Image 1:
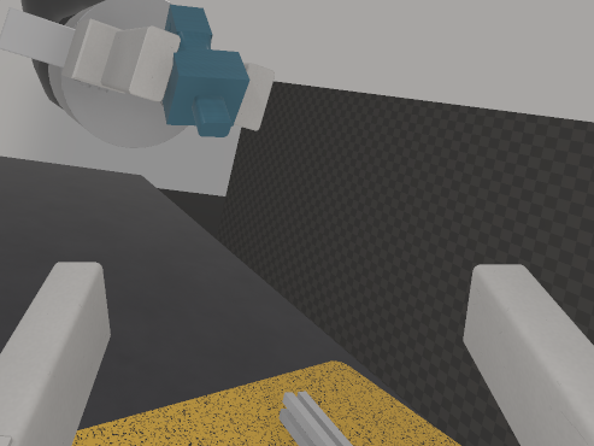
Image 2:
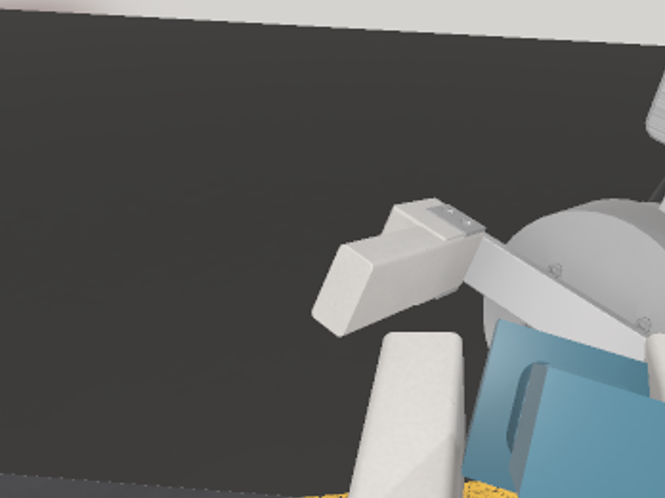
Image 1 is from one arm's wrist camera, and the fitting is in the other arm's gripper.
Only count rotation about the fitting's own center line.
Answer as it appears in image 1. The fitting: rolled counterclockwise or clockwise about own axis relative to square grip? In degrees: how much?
16° counterclockwise

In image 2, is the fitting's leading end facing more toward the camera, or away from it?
away

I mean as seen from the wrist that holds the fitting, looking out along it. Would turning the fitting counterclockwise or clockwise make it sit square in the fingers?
counterclockwise
